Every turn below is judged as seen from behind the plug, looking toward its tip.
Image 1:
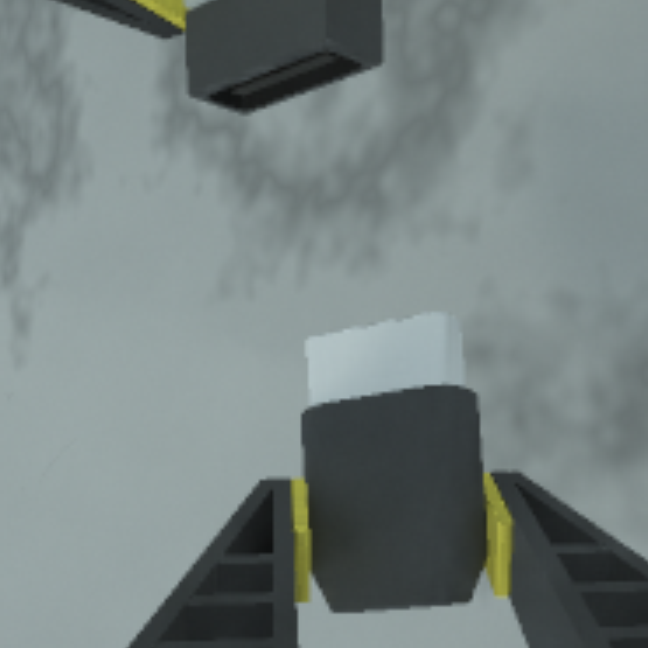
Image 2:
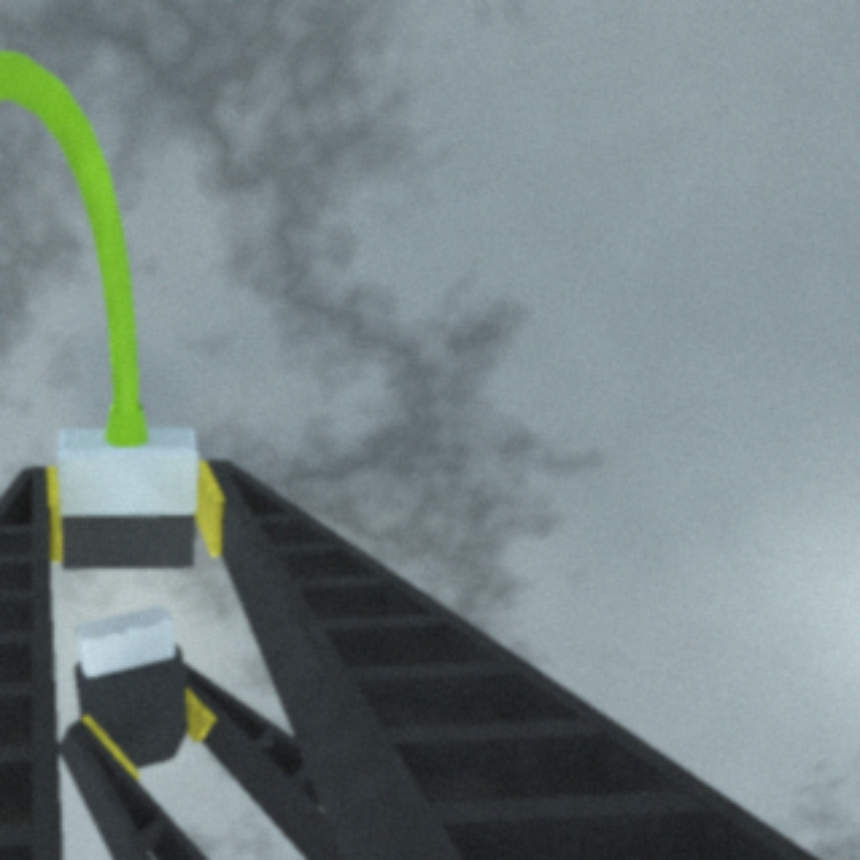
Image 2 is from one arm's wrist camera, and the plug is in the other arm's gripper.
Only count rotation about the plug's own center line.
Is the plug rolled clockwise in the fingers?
No
